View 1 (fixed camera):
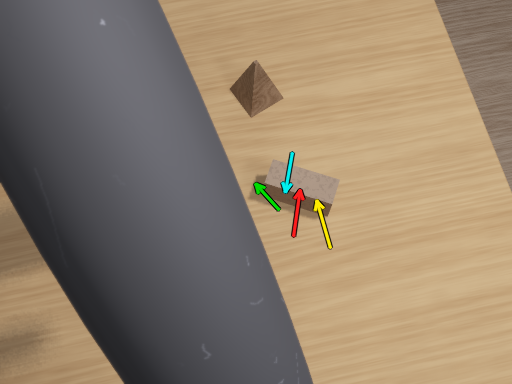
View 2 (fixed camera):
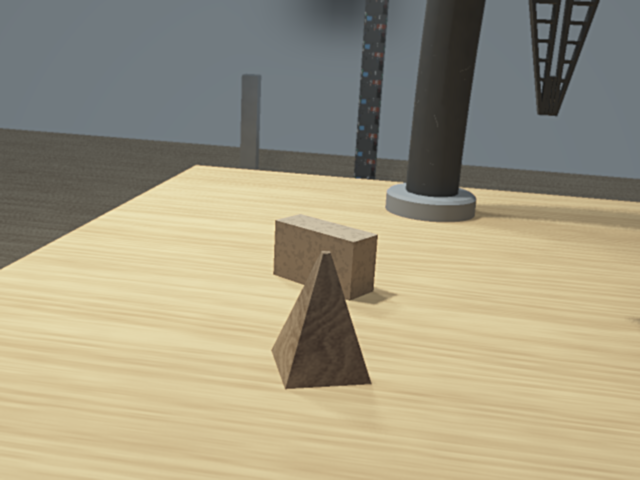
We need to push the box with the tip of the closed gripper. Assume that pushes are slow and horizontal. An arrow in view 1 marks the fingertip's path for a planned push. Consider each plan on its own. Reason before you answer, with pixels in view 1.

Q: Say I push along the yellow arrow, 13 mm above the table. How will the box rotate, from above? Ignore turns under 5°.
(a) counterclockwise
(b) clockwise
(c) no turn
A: Center of mass: (300, 188)
Path: (330, 247) to (317, 201)
Looking along the push, its line passes 14 mm right of the center of mass.
Pushing on the right turns it counterclockwise.
Answer: a

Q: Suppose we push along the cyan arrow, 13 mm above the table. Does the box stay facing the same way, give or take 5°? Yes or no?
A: Center of mass: (300, 188)
Path: (292, 153) to (285, 191)
Looking along the push, its line passes 15 mm right of the center of mass.
Pushing on the right turns it counterclockwise.
Answer: No
